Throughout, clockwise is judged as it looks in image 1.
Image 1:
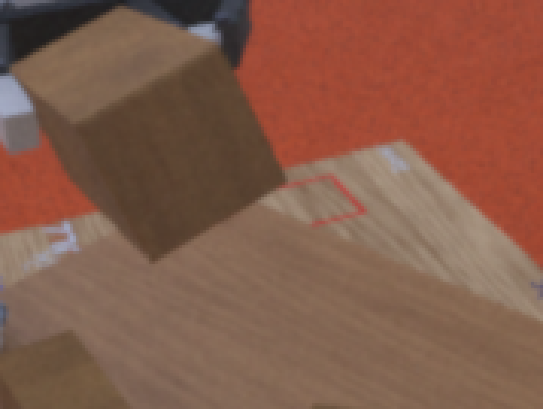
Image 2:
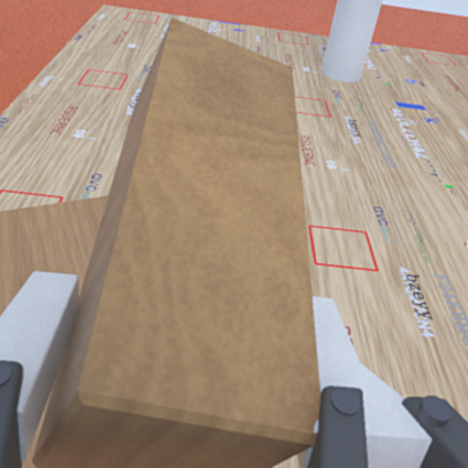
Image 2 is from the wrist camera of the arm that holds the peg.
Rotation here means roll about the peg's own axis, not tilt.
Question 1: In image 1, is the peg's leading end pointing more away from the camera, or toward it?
Toward

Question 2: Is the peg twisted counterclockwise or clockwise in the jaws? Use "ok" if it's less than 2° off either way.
Counterclockwise

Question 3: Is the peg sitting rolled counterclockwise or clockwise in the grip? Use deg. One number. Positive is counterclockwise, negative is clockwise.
17
